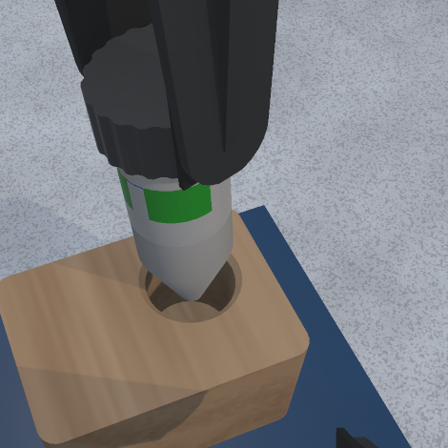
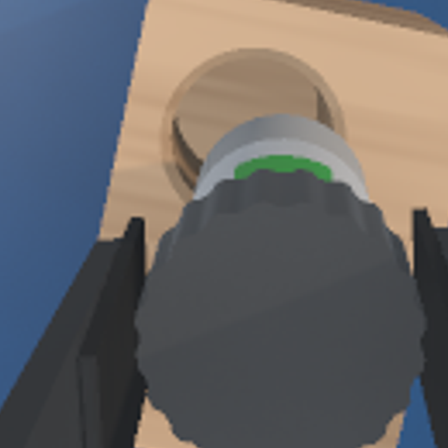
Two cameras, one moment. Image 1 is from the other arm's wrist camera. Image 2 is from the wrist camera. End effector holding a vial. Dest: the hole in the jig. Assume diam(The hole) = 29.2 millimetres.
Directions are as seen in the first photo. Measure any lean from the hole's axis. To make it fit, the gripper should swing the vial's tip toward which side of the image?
Left
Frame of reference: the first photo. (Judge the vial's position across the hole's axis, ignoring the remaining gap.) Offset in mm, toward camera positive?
5.7 mm
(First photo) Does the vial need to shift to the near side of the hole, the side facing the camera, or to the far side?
far
